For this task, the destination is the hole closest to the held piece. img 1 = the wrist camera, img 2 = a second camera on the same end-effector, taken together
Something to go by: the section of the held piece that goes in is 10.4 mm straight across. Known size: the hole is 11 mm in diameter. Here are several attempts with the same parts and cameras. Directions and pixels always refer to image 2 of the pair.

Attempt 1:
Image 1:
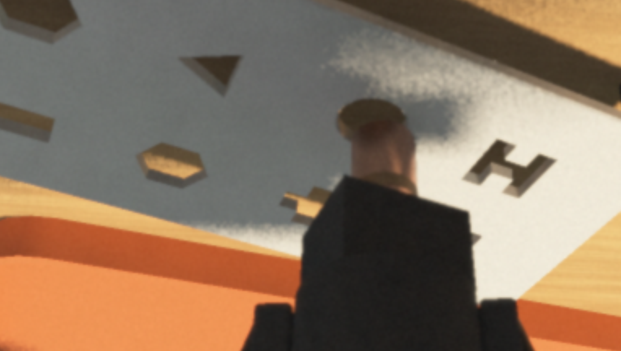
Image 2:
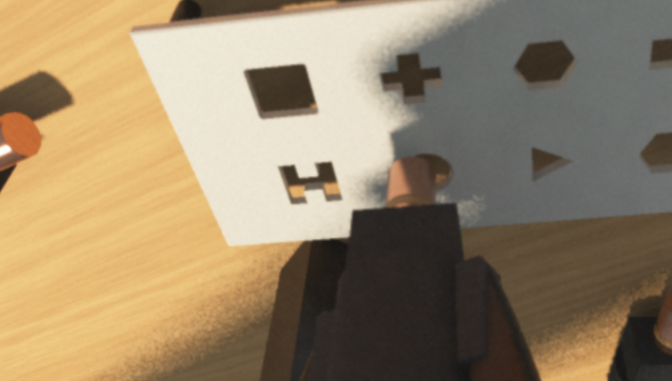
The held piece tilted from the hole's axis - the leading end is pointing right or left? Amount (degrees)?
right, 1°

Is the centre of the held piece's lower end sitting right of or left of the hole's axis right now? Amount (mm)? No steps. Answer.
left, 3.0 mm
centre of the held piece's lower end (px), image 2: [412, 173]

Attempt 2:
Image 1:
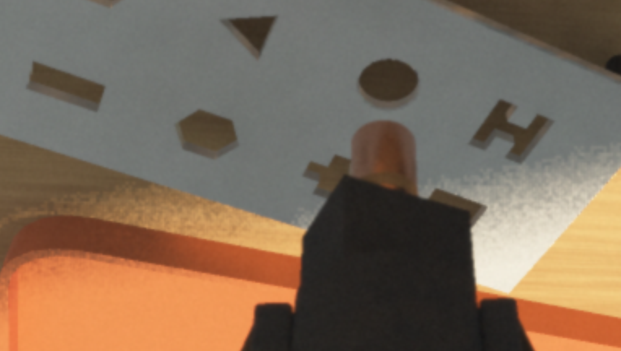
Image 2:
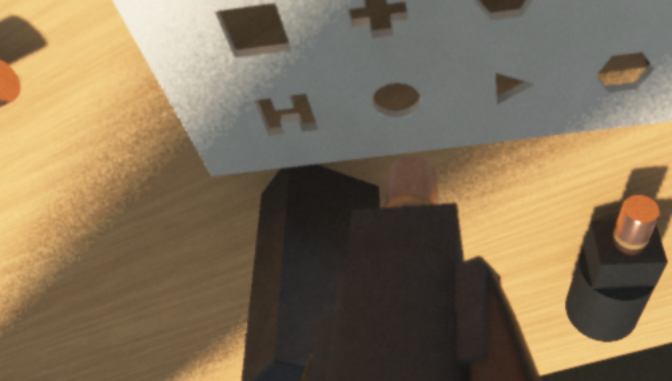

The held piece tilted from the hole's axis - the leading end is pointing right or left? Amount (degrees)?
right, 4°

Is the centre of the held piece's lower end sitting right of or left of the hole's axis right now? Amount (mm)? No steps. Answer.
right, 2.7 mm
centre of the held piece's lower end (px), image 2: [412, 173]

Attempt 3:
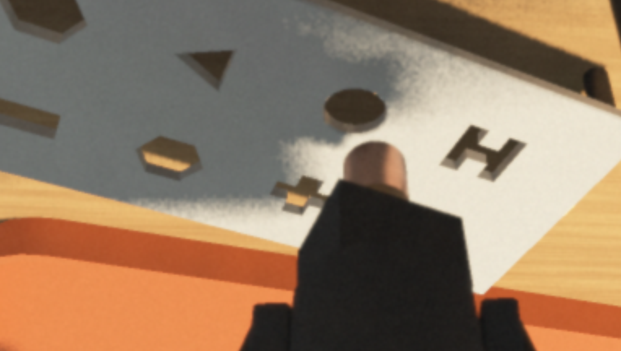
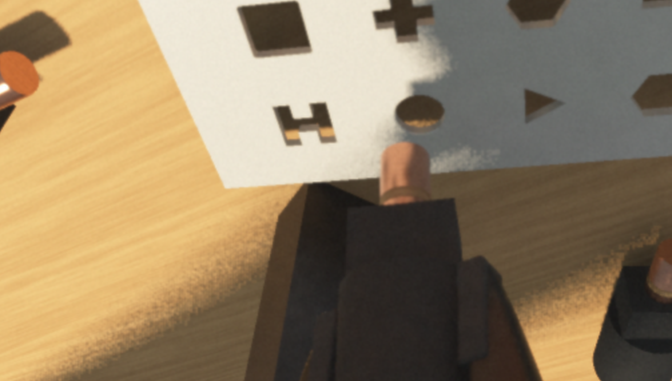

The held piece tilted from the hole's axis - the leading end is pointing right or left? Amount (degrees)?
left, 3°

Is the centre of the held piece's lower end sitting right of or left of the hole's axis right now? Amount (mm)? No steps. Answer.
left, 2.8 mm
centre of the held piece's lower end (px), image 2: [404, 157]

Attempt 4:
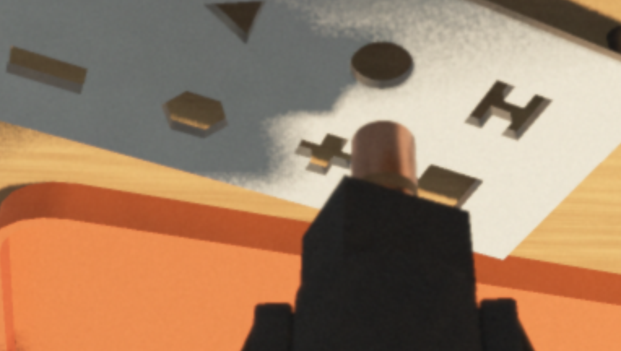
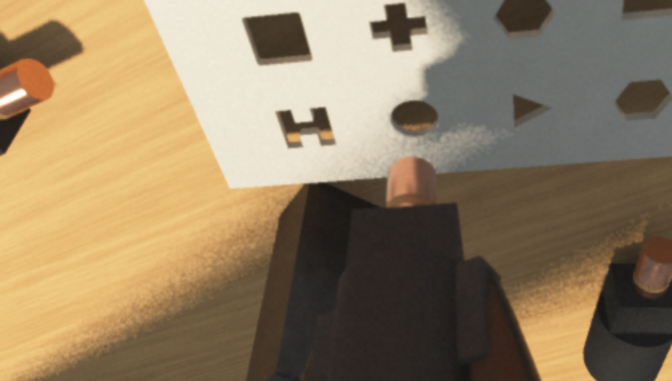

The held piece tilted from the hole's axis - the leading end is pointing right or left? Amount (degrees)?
0°

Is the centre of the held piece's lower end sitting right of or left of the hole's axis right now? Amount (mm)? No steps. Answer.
0.0 mm
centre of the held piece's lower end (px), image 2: [412, 173]
